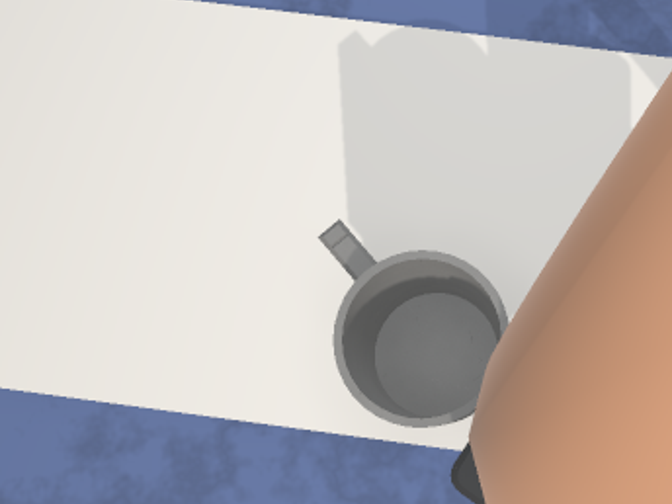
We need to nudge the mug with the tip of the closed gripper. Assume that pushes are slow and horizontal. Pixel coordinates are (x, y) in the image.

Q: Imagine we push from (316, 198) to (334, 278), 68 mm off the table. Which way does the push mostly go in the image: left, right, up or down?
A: down

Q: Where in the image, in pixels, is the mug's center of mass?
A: (421, 337)

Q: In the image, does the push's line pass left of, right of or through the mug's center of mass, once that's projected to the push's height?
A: Left of it

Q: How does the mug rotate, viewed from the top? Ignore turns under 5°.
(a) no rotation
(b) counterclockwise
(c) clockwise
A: b
